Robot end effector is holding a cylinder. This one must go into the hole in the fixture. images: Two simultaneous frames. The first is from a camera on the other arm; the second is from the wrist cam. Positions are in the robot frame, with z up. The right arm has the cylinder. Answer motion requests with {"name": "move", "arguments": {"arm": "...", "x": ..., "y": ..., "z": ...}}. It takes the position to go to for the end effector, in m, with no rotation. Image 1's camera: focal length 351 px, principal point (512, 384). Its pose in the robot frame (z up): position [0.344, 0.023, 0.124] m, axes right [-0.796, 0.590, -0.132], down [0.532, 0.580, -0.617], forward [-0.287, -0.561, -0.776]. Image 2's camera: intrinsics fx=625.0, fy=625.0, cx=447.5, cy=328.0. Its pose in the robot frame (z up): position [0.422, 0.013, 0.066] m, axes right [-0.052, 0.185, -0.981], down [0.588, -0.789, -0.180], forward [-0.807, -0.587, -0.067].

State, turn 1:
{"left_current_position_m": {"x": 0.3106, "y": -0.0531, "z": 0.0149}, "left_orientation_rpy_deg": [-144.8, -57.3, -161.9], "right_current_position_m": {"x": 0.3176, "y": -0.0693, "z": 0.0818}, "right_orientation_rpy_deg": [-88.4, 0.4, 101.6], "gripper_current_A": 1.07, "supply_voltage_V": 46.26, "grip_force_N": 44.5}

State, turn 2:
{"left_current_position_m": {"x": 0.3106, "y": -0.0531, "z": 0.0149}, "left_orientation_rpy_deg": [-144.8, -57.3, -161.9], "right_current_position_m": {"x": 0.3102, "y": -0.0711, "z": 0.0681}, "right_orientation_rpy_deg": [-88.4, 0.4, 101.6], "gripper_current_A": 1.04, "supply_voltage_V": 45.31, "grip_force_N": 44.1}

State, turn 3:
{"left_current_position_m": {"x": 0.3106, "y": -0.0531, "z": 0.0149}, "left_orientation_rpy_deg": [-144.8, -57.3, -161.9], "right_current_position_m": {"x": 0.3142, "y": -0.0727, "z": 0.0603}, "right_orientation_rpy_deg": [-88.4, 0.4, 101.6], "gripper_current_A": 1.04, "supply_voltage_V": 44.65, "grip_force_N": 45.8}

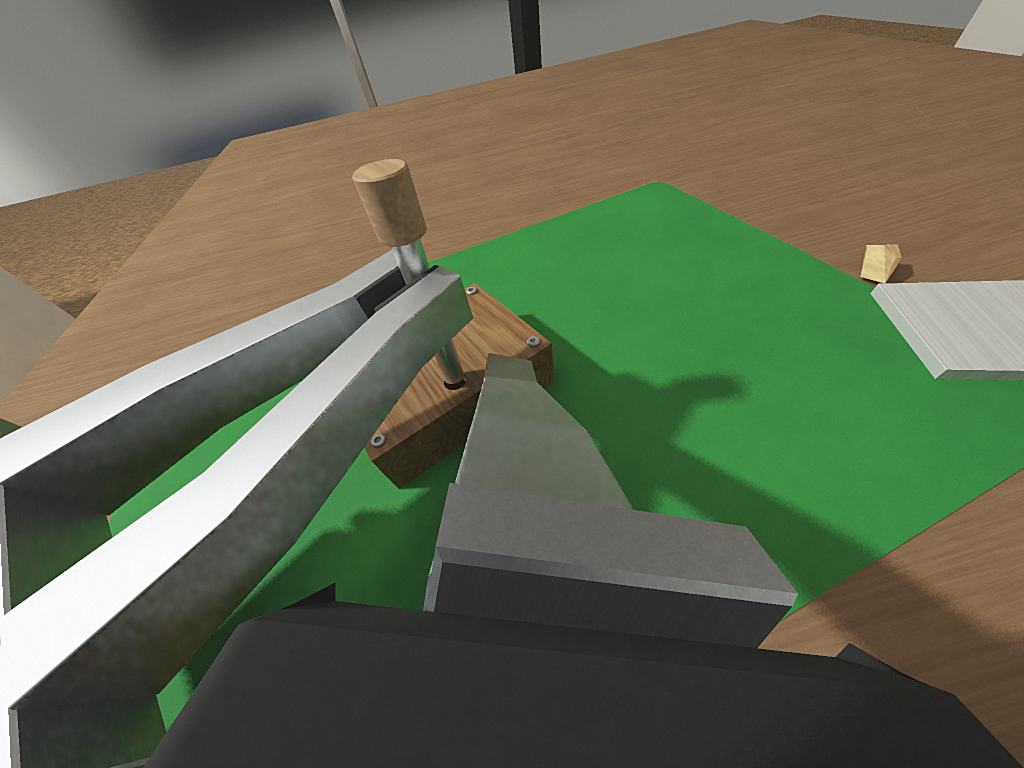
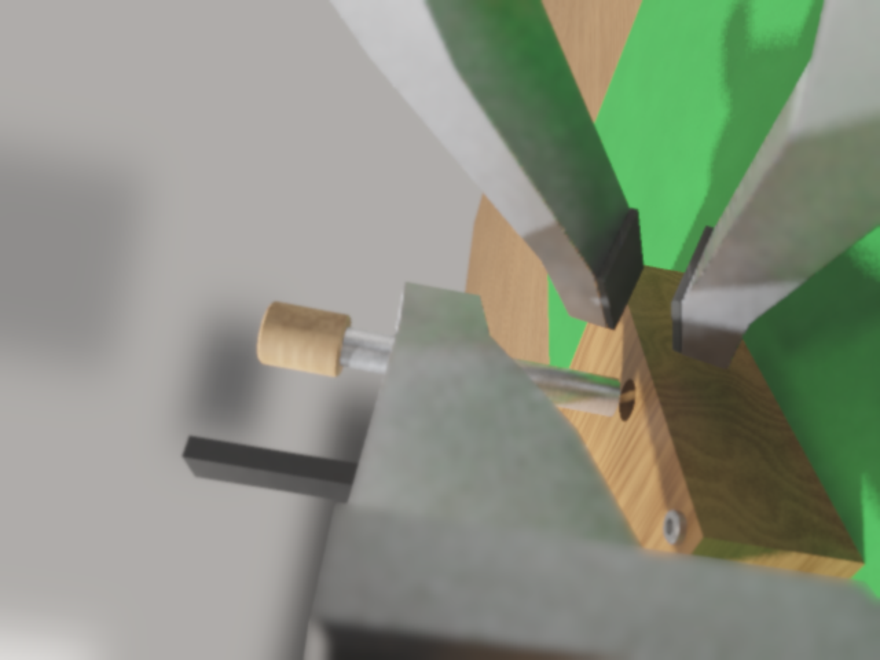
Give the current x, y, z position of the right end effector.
{"x": 0.3142, "y": -0.0727, "z": 0.0603}
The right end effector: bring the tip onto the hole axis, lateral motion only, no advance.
{"name": "move", "arguments": {"arm": "right", "x": 0.3145, "y": -0.0727, "z": 0.0603}}
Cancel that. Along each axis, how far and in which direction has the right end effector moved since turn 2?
{"x": 0.0040, "y": -0.0016, "z": -0.0078}
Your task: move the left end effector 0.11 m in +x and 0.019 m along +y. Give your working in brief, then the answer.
Now at {"x": 0.3106, "y": -0.0531, "z": 0.0149}
Move by {"x": 0.1100, "y": 0.0190, "z": 0.0000}
x: 0.3106 + 0.1100 = 0.4206
y: -0.0531 + 0.0190 = -0.0341
z: 0.0149 + 0.0000 = 0.0149
Answer: {"name": "move", "arguments": {"arm": "left", "x": 0.4206, "y": -0.0341, "z": 0.0149}}
